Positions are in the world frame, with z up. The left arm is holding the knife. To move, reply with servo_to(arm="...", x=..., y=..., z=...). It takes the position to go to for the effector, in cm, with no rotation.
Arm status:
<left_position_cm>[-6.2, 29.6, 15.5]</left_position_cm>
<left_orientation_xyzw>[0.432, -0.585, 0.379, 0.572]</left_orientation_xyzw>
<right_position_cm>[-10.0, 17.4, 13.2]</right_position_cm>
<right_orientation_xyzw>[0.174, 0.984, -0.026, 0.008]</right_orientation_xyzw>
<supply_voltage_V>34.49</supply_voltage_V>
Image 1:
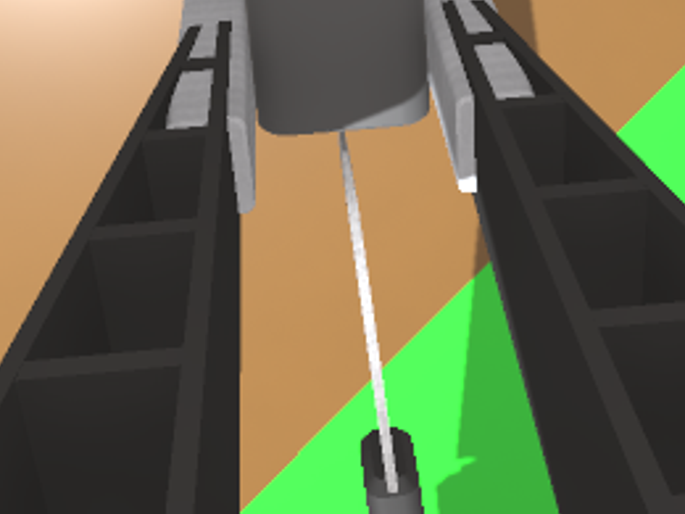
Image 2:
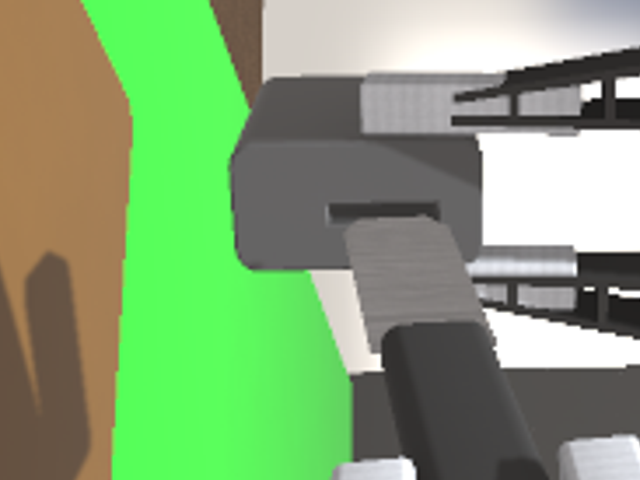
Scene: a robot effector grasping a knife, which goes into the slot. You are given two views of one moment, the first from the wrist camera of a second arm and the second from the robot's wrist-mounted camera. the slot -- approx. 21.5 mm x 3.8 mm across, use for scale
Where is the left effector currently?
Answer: [-6.2, 29.6, 15.5]
